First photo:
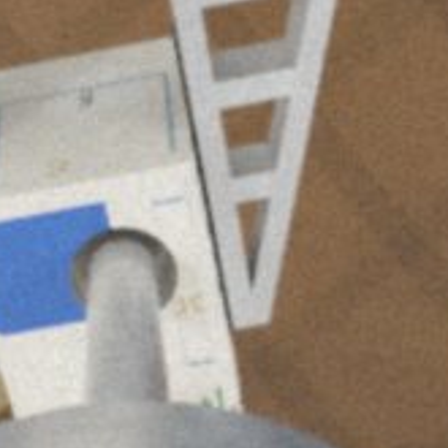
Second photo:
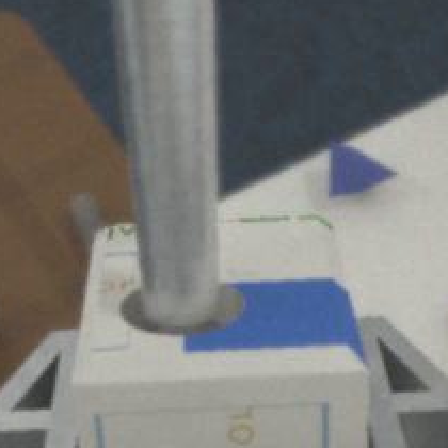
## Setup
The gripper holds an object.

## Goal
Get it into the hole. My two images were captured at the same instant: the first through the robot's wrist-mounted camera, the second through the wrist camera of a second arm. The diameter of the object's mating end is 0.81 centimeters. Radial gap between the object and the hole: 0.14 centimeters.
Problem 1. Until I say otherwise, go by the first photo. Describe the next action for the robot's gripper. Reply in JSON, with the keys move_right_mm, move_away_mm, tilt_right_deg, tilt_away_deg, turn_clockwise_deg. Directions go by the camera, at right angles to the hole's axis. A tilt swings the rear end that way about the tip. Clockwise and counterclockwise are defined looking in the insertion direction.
{"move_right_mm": 0.1, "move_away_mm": 0.9, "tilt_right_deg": 0, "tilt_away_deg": 0, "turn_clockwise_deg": 0}
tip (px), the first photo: [122, 269]
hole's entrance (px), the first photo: [123, 276]
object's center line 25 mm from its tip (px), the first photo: [126, 404]
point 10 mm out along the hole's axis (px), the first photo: [125, 326]
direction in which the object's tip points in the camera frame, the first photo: [-0.05, -0.60, 0.80]
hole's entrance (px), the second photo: [182, 305]
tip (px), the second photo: [181, 309]
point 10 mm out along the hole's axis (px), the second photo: [175, 197]
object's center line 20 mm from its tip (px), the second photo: [167, 80]
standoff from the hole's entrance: 0 mm
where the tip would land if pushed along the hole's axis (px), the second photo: [181, 310]
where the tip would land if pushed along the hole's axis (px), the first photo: [122, 268]
